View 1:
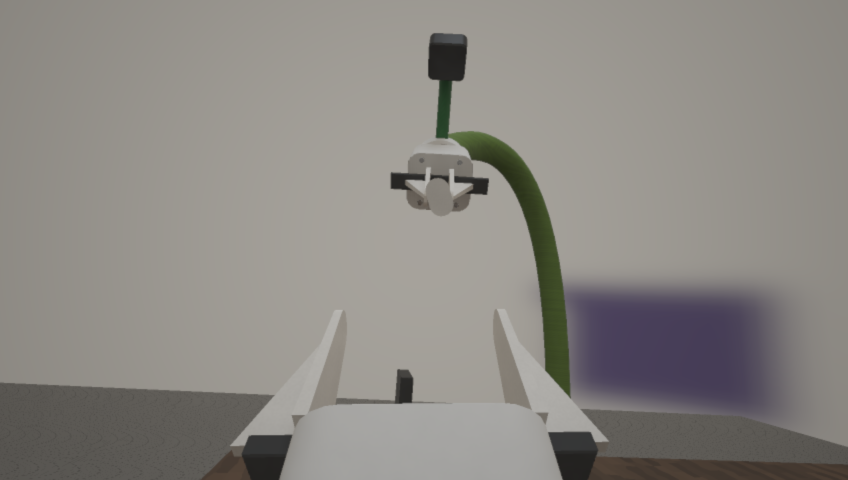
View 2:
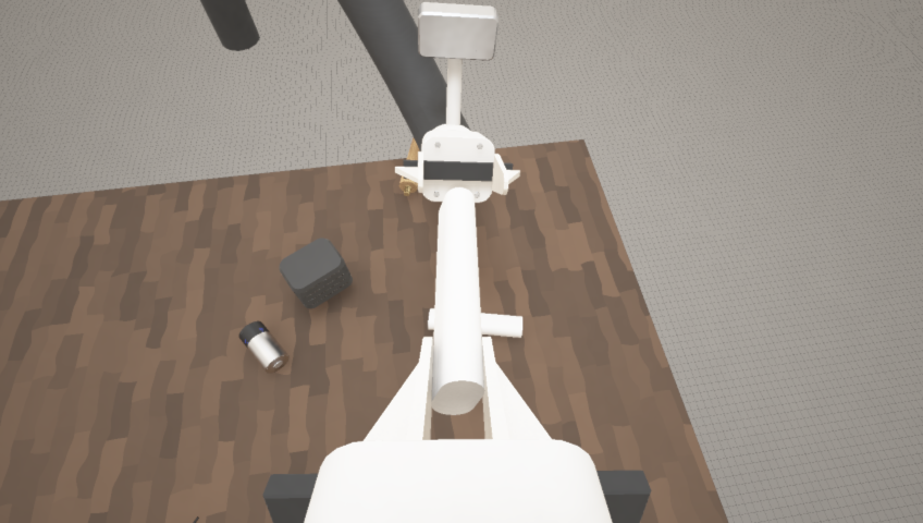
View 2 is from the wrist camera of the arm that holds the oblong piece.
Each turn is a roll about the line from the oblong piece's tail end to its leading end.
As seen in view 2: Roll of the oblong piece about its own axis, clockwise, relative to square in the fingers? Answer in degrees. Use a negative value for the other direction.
19
